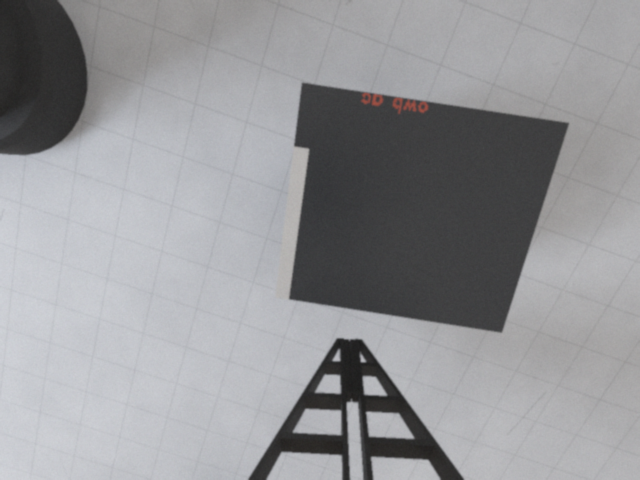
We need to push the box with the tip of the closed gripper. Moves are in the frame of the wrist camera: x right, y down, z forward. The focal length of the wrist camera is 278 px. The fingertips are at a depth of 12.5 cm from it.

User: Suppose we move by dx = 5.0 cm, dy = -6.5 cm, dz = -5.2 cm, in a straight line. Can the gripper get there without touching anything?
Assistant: No.

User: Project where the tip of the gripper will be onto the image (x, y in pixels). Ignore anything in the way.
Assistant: (562, 167)

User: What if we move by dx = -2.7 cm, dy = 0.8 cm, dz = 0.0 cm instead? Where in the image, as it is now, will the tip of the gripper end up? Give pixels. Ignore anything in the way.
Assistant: (288, 360)

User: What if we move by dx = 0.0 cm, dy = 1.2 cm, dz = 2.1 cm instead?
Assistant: (344, 350)

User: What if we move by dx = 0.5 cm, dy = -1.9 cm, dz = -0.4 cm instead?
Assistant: (360, 301)

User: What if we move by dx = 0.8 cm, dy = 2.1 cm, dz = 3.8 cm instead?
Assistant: (356, 354)
